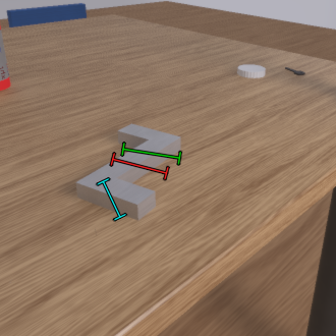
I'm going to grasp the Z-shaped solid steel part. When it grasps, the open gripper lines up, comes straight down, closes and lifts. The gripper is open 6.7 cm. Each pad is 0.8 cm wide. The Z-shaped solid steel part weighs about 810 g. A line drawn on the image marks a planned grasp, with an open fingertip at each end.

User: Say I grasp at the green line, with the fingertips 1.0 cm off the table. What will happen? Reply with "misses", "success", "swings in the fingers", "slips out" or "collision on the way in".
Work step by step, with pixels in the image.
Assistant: Open fingertips: (123, 149) and (179, 157)
Way in: clear.
The fingers overlap it by 0.7 cm from their tips.
Width at the pads: 2.9 cm
Once gripped, the pads press on it about 15° from head-on.
Weight: about 810 g
Center of mass: (134, 164), 2.8 cm horizontally from the middle of where it's gripped
That's more twist than the pads can resist.
Answer: swings in the fingers
